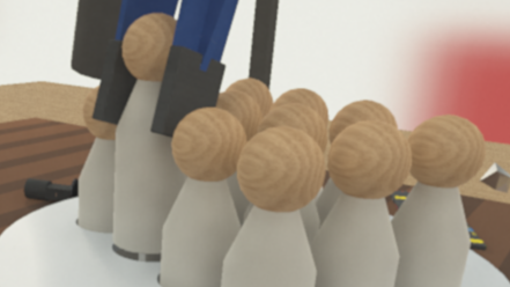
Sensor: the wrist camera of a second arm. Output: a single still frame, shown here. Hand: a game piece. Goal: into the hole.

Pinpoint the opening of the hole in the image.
(148, 248)

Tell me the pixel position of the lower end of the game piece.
(147, 242)

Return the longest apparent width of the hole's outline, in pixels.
74

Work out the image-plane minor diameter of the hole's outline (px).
26

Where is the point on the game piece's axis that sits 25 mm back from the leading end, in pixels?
(150, 179)

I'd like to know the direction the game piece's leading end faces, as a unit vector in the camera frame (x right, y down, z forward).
[-0.04, 0.94, 0.34]

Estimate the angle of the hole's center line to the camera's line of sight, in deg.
69

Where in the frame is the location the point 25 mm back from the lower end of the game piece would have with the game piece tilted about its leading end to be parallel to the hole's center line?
(150, 179)

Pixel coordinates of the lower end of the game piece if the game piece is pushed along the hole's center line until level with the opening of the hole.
(147, 248)
